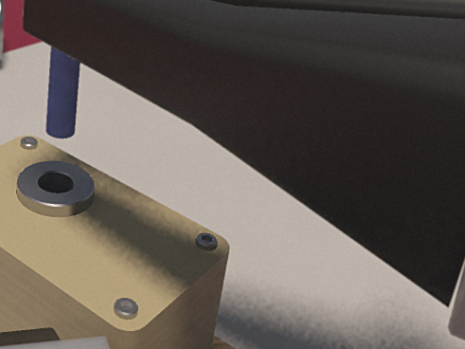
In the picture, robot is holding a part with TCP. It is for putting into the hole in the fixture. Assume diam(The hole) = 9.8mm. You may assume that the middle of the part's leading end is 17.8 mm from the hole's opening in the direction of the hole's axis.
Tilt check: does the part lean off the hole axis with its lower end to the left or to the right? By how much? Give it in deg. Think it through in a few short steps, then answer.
Lower end at (60, 131)
20 mm back along its center line: (65, 60)
If it were straight, that would be at (65, 60)
The difference has a component of 0.0 px to the right
At about 4.06 px/mm, that's 0.0 / 4.06 = 0.0 mm
Its rear end leans asin(0.0 / 20) = 0° that way
Answer: 0°

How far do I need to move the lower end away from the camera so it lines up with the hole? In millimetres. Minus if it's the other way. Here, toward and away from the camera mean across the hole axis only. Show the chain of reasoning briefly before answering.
Lower end at (60, 131), hole at (55, 181)
Gap along the axis ≈ 17.8 mm
Pushed straight in, it lands at (56, 188)
Its miss has a component of 7.3 px nearer to the camera
Scale that way ≈ 2.17 px/mm
Offset = 7.3 / 2.17 = 3.4 mm
Answer: 3.4

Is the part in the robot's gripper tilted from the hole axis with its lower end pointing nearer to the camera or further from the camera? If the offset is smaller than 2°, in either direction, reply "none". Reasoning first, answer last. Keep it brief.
If it were straight, the part would be seen about 59° from end-on
It's seen about 59° from end-on
Its rear end leans 59 - 59 = 0°
Answer: none

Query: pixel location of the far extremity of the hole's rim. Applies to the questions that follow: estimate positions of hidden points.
(56, 171)

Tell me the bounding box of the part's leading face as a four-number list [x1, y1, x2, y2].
[45, 123, 74, 138]

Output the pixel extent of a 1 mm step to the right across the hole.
3.7
